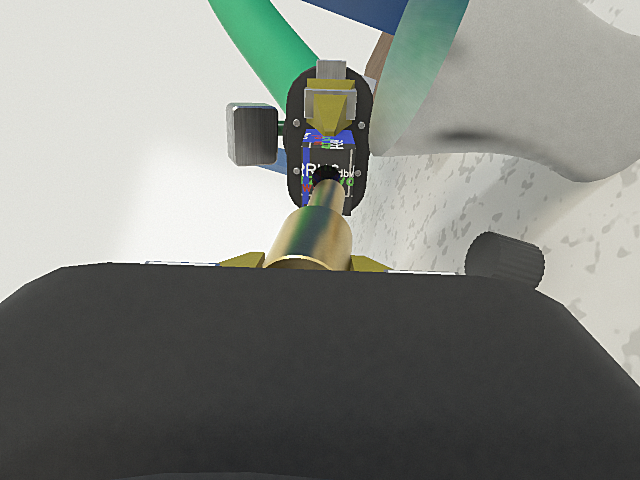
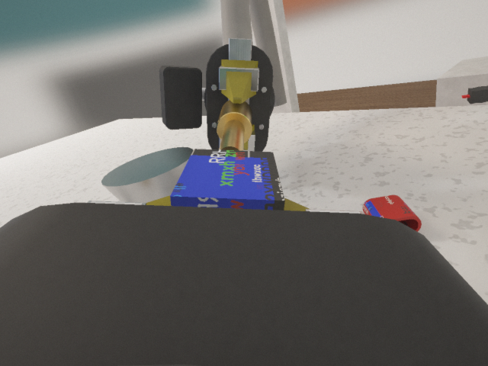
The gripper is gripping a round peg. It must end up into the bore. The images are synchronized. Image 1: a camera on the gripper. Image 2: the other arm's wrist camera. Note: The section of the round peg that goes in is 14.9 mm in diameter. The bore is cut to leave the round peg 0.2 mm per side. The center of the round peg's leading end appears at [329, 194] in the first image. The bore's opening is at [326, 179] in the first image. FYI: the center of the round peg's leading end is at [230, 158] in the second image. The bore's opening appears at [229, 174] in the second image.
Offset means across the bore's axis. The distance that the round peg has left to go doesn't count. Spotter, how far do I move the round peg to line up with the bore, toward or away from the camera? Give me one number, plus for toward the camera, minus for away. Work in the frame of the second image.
+1 mm
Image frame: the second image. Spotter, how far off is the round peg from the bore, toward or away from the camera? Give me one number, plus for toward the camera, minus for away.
-1 mm
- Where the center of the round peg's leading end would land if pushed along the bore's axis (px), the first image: [328, 177]
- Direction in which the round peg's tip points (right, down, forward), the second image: [-0.02, 0.54, -0.84]
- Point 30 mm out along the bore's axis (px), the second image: [232, 153]
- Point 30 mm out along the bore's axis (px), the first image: [325, 200]
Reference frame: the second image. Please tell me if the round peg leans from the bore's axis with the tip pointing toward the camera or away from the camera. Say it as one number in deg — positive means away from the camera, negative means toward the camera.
+6
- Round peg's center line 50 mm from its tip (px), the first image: [313, 247]
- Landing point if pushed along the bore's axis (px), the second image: [227, 176]
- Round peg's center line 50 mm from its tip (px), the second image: [234, 126]
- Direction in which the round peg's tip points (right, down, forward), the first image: [0.12, -0.47, 0.88]
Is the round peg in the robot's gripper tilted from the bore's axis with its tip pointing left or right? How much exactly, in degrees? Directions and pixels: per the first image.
Right, 6 degrees
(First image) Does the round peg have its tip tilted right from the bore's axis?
Yes
